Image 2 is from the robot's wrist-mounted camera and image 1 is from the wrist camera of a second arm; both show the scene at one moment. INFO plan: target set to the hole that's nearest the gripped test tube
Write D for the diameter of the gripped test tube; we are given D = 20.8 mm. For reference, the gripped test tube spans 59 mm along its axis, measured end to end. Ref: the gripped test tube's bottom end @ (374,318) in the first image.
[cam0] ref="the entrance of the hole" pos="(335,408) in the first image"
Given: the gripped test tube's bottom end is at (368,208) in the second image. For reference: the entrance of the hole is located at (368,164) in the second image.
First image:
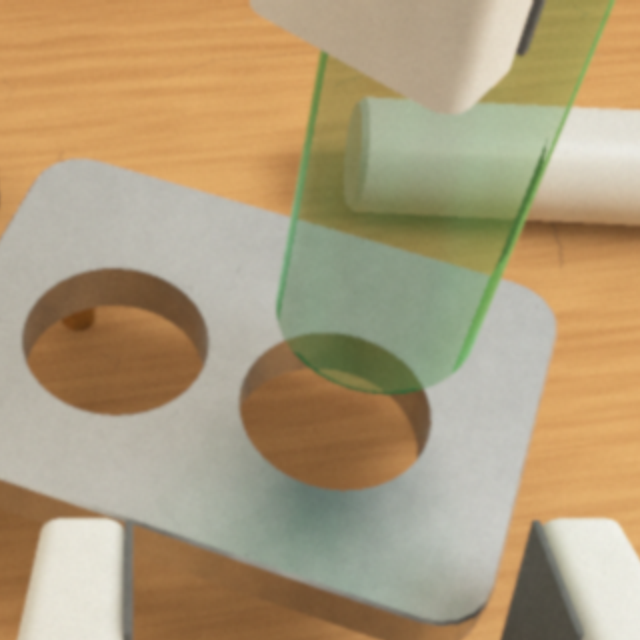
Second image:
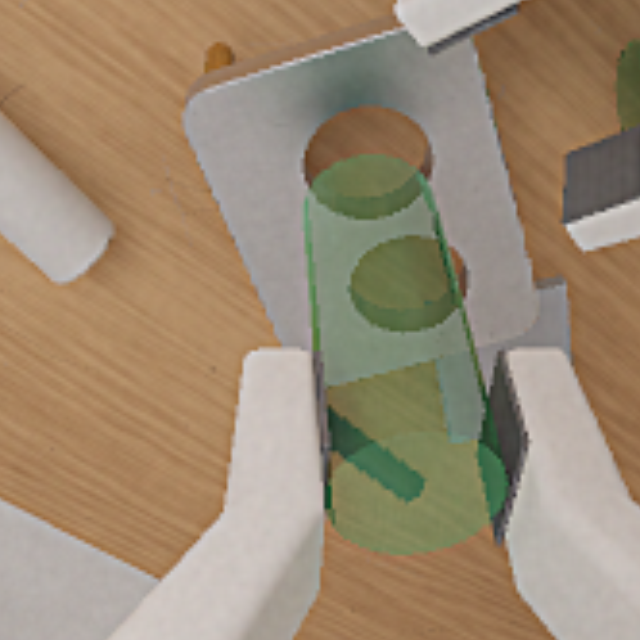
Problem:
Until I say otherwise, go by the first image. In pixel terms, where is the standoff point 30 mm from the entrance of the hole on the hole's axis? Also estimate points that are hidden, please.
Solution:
(389,223)
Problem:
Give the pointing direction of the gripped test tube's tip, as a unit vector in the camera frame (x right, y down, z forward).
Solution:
[-0.02, 0.52, 0.86]
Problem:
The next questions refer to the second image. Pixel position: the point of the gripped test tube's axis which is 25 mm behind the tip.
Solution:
(385,307)
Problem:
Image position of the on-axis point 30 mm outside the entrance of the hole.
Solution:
(385,267)
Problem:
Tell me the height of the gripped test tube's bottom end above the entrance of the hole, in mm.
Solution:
15.5
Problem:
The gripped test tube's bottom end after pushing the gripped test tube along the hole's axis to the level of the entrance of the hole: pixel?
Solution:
(360,160)
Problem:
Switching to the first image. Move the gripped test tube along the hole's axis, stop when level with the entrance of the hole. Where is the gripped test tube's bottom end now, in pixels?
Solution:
(348,405)
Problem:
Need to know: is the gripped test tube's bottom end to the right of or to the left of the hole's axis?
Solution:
Right
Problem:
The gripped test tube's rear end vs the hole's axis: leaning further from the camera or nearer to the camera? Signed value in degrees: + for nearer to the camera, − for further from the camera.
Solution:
1
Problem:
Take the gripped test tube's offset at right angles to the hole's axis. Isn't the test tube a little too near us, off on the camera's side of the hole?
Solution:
No
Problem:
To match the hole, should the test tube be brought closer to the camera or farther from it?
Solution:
Closer
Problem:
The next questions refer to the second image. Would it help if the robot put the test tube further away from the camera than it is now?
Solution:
Yes
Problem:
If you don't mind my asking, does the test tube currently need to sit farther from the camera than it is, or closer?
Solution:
farther
